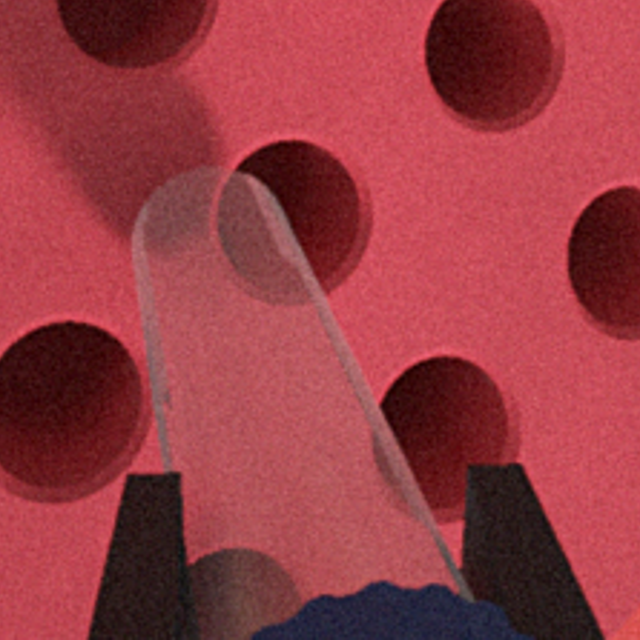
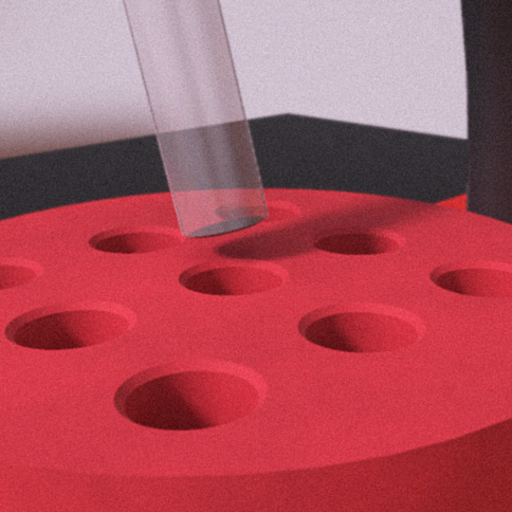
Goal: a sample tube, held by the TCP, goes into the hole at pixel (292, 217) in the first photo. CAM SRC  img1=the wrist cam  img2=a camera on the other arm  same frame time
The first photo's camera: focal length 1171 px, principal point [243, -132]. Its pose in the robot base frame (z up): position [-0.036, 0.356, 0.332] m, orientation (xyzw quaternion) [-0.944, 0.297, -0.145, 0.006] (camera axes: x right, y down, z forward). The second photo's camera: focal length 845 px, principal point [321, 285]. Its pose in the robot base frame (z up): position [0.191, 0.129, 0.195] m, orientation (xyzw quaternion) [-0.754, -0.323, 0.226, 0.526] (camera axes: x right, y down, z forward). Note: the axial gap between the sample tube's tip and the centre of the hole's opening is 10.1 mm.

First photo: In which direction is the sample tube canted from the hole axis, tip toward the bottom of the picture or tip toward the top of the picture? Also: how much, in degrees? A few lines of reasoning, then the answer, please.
Tip at [209, 240]
50 mm back along its center line: [254, 384]
If it were straight, that would be at [295, 314]
The difference has a component of 69.6 px toward the bottom of the picture
At about 7.34 px/mm, that's 69.6 / 7.34 = 9.5 mm
Its rear end leans asin(9.5 / 50) = 11° that way, so its tip points toward the top of the picture
Answer: Up, 11°
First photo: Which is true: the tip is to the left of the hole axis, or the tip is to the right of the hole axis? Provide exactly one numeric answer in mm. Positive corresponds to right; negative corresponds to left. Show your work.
Tip at [209, 240], hole at [292, 217]
Gap along the axis ≈ 10.1 mm
Pushed straight in, it lands at [196, 229]
Its miss has a component of 96.5 px left
Scale that way ≈ 5.0 px/mm
Offset = 96.5 / 5.0 = 19.3 mm
Answer: -19.3
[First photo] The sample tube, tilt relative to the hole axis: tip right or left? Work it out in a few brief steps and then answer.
Tip at [209, 240]
50 mm back along its center line: [254, 384]
If it were straight, that would be at [295, 314]
The difference has a component of 38.7 px left
At about 6.82 px/mm, that's 38.7 / 6.82 = 5.7 mm
Its rear end leans asin(5.7 / 50) = 7° that way, so its tip points right
Answer: Right
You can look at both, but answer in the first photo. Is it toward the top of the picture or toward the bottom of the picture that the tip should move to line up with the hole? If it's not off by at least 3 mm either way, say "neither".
neither
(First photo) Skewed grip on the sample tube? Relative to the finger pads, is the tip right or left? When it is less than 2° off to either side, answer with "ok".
Left
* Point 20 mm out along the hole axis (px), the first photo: [327, 238]
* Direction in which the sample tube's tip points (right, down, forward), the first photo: [-0.15, -0.09, 0.98]
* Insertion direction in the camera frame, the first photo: [-0.27, 0.10, 0.96]
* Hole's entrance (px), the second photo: [233, 276]
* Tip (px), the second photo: [226, 227]
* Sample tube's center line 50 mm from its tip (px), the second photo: [188, 70]
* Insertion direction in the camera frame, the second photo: [0.00, 0.94, 0.34]
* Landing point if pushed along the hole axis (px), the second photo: [227, 256]
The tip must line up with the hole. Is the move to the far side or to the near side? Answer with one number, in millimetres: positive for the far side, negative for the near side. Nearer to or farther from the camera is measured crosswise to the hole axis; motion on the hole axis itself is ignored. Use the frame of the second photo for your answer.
-19.2
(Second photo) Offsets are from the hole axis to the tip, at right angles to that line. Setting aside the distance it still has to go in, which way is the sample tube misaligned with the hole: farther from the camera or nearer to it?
Farther
